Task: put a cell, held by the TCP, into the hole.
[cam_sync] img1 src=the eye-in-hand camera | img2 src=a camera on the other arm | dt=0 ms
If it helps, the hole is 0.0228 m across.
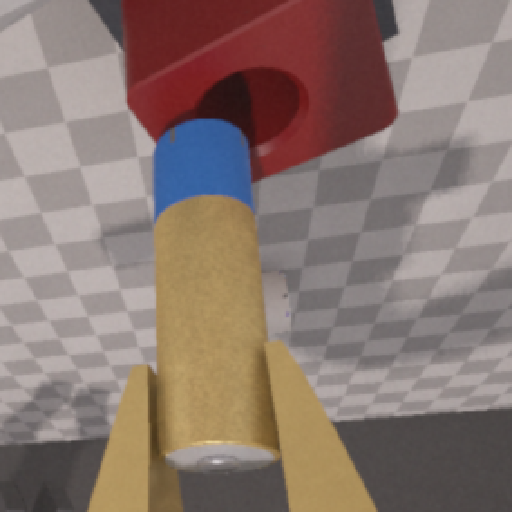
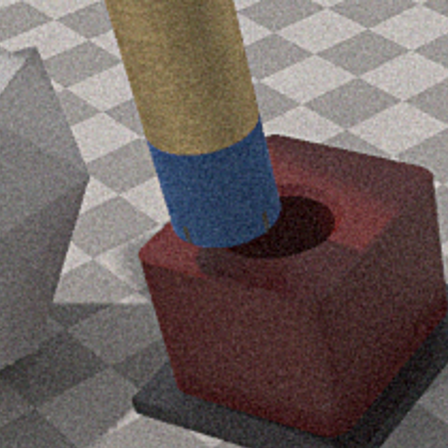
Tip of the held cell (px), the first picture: [199, 154]
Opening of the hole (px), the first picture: [247, 117]
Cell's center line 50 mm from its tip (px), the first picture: [212, 356]
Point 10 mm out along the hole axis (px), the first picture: [253, 150]
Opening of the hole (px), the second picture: [277, 220]
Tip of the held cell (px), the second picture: [226, 215]
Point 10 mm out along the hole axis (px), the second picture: [267, 175]
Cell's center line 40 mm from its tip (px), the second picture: [174, 17]
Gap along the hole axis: 7.2 mm
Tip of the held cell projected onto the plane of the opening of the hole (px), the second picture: [234, 247]
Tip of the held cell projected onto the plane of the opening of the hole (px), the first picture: [196, 130]

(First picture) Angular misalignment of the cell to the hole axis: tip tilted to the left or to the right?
Right

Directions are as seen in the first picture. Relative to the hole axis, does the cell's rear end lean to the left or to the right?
Left

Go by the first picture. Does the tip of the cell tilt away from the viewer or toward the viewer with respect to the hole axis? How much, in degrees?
Toward, 1°
